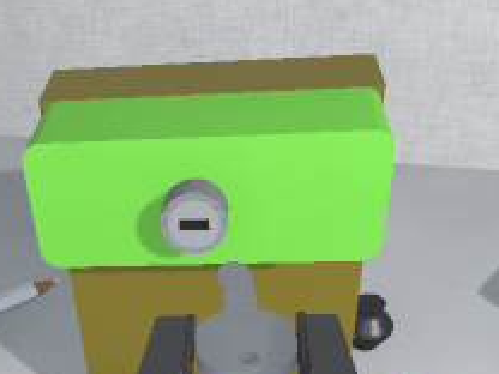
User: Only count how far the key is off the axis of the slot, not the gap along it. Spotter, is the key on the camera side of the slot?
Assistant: Yes
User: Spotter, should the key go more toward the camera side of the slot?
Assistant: No
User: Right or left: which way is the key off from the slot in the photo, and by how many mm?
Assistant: Right, 9.8 mm
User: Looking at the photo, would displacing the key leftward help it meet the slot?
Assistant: Yes
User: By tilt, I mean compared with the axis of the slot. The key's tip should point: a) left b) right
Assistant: b
